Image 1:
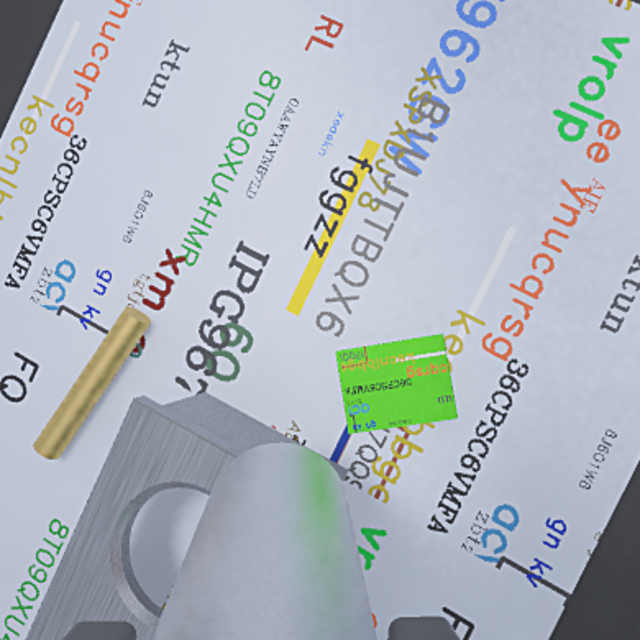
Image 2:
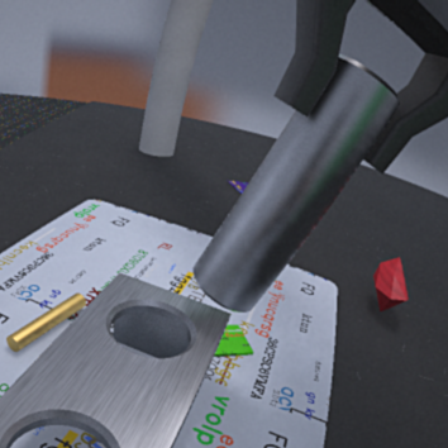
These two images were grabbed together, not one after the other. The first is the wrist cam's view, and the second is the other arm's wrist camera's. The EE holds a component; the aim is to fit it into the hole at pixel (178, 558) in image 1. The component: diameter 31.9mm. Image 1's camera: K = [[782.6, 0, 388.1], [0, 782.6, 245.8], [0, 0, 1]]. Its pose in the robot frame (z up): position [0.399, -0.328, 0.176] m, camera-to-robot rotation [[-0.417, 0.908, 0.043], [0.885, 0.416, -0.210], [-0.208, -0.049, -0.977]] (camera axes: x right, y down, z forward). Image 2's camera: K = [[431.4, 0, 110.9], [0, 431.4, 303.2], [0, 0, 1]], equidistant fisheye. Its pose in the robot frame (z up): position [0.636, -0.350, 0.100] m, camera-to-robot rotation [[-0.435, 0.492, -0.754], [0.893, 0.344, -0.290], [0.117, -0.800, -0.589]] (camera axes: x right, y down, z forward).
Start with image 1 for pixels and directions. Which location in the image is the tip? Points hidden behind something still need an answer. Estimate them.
[278, 510]

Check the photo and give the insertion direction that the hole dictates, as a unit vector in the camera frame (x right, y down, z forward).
[0.21, 0.05, 0.98]

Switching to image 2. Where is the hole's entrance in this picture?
[151, 326]

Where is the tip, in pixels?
[221, 289]

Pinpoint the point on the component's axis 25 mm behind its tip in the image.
[253, 245]

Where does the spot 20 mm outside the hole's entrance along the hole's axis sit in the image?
[160, 286]

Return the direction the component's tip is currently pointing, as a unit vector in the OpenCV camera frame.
[-0.43, 0.72, 0.55]

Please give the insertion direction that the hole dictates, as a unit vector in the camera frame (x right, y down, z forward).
[-0.12, 0.80, 0.59]

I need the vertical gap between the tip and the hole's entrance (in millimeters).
11

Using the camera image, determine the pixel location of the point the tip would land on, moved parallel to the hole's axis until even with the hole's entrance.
[215, 309]

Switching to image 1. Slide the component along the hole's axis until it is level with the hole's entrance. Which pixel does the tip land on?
[293, 498]

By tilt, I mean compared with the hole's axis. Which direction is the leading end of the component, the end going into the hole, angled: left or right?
left

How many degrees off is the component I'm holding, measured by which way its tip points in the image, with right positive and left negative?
-19°

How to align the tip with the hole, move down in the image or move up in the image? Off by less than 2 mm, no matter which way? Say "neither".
down

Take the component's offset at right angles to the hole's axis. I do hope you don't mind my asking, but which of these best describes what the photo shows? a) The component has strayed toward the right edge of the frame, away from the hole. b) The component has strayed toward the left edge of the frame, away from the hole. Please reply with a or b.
a

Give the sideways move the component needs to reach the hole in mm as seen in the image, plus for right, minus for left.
-30 mm

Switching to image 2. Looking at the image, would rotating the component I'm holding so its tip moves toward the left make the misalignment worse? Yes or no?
Yes
